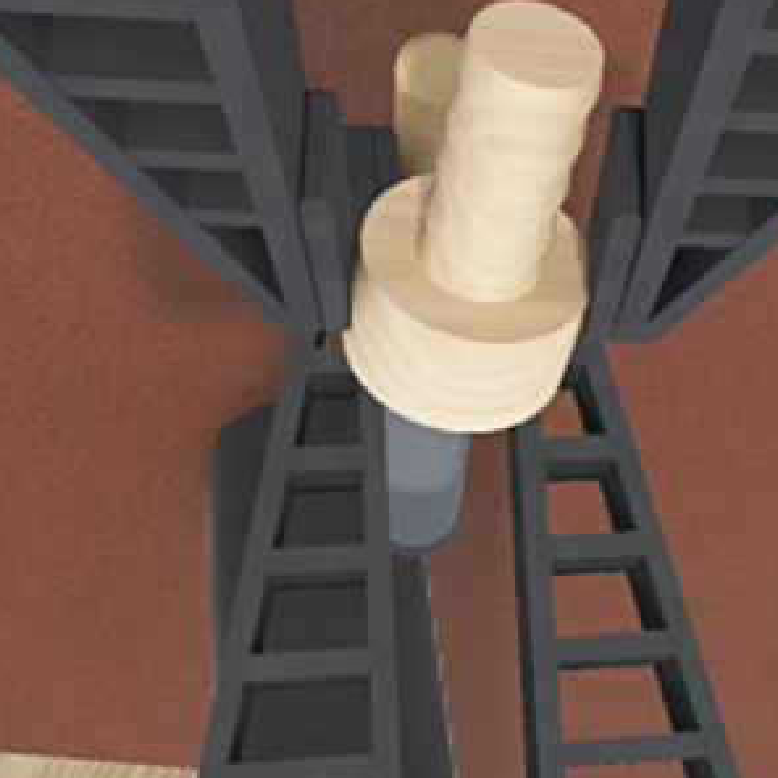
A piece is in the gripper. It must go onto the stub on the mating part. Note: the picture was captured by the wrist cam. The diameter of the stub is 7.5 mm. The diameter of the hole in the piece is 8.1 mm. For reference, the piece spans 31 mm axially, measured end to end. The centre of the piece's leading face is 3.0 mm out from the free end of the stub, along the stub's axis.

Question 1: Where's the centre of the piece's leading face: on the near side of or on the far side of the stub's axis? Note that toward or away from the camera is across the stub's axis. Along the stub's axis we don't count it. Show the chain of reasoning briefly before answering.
Leading end at (454, 346), stub at (439, 58)
Gap along the axis ≈ 3.0 mm
Pushed straight on, it lands at (452, 360)
Its miss has a component of 299.5 px to the near side
Scale that way ≈ 10.4 px/mm
Offset = 299.5 / 10.4 = 28.8 mm
So: Near side
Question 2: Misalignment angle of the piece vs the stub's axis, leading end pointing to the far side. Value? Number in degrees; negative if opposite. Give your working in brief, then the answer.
Leading end at (454, 346)
30 mm back along its center line: (535, 52)
If it were straight, that would be at (473, 156)
The difference has a component of 125.0 px to the far side
At about 13.33 px/mm, that's 125.0 / 13.33 = 9.4 mm
Its rear end leans asin(9.4 / 30) = 18° that way, so its leading end points to the near side
So: -18
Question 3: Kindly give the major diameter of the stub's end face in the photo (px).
51
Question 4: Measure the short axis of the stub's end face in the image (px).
43
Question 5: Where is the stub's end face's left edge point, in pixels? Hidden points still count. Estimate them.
(413, 56)
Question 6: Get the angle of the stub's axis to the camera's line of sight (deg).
33
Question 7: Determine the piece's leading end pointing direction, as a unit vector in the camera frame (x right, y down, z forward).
[-0.26, 0.61, 0.75]
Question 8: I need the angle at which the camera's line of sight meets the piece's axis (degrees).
42
